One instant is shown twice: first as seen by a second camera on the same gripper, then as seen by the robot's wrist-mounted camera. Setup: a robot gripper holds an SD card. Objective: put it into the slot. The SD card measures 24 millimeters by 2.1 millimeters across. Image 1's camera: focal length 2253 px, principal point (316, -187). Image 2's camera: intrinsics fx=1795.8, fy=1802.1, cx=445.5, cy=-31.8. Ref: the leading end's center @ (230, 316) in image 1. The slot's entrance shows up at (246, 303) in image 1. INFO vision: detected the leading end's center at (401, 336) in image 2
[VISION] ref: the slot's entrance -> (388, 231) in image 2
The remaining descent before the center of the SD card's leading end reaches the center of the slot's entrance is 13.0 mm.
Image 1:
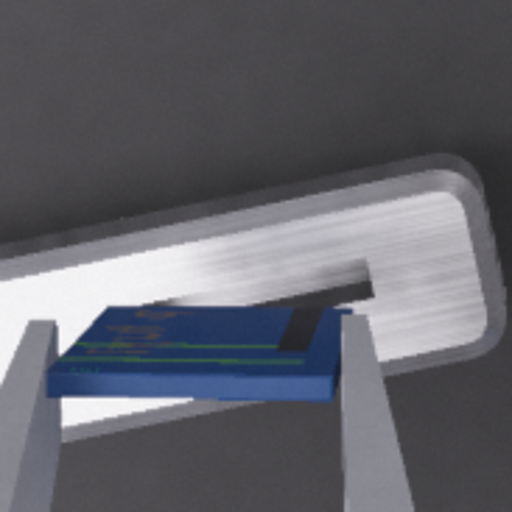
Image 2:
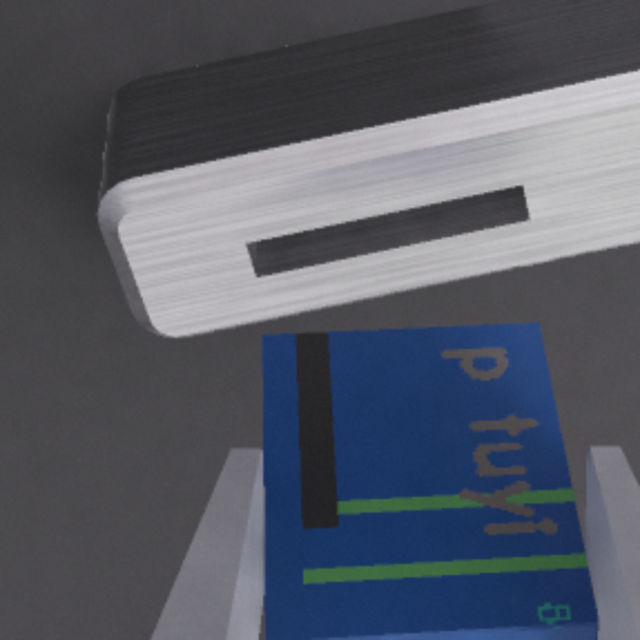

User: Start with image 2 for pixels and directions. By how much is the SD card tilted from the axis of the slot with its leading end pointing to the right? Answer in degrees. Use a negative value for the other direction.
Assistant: 0.0
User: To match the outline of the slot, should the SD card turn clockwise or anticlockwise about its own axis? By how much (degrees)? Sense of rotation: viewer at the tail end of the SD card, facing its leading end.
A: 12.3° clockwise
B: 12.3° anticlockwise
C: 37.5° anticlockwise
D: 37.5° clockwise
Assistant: B
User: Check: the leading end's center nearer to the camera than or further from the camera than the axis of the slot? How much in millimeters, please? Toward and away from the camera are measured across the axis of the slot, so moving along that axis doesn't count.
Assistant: further, 1.0 mm
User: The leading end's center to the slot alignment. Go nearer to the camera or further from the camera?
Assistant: nearer
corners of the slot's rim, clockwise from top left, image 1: (118, 308), (366, 257), (375, 298), (127, 349)
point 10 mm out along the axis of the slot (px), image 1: (236, 321)
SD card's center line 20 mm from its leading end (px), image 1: (205, 358)
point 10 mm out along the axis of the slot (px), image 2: (396, 304)
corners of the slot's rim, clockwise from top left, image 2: (245, 243), (523, 184), (530, 220), (256, 277)
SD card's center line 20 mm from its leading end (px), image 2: (420, 514)
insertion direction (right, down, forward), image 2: [-0.09, -0.51, 0.85]
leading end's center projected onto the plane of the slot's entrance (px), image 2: (391, 239)
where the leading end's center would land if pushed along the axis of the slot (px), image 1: (243, 293)
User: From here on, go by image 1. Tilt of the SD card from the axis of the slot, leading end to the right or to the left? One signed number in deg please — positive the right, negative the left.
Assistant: 0.0
